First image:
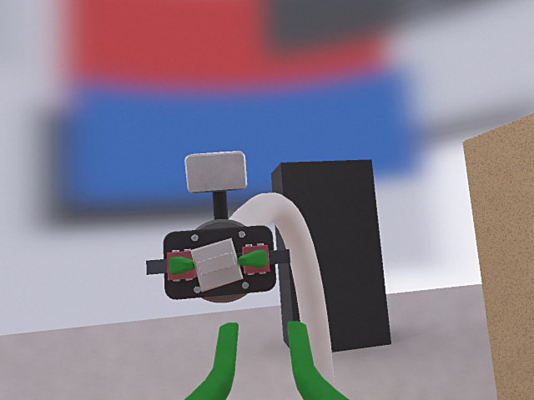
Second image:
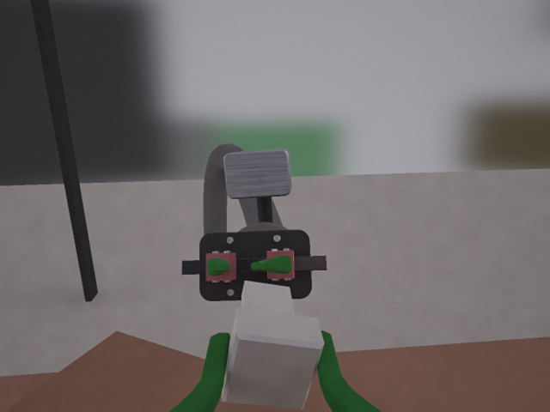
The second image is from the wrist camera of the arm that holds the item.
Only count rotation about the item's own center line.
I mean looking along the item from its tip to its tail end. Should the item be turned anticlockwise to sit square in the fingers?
no
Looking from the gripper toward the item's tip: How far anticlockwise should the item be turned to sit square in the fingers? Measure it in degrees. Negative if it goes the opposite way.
13
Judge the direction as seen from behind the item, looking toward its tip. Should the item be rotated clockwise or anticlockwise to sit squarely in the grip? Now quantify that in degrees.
13° anticlockwise
